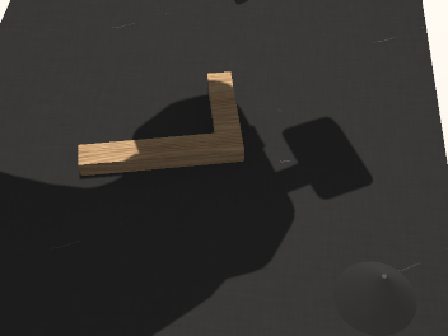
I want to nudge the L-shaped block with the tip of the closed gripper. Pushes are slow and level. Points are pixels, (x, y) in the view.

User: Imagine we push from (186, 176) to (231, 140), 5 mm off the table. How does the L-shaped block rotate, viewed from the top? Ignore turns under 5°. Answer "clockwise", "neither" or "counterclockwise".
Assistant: counterclockwise
